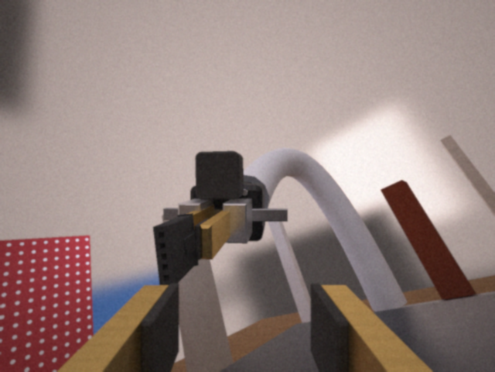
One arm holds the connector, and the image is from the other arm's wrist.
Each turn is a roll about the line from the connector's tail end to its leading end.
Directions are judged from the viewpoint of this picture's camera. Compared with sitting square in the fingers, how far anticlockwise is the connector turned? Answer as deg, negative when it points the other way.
+6
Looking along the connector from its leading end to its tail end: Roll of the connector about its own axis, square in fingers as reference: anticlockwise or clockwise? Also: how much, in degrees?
Anticlockwise, 6°
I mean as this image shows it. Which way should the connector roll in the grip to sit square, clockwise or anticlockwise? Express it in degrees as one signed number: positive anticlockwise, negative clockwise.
-6
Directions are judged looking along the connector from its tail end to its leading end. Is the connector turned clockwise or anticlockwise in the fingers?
Clockwise
